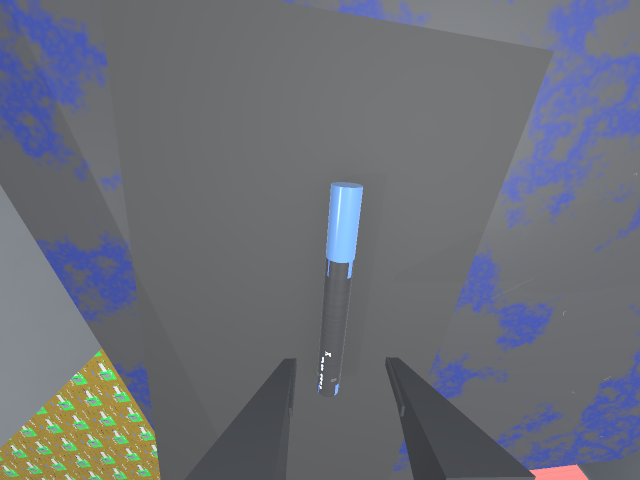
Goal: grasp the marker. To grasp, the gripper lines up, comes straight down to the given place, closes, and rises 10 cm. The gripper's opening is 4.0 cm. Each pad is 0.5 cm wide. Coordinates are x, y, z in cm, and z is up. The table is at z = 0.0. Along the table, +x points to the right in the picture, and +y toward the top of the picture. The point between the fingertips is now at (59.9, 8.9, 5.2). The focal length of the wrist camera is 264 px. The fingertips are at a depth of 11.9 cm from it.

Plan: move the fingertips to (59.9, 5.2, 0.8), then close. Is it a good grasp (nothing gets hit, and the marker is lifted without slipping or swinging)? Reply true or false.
true

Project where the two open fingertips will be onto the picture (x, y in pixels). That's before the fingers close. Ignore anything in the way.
(302, 352) and (363, 351)

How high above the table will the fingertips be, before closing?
0.8 cm
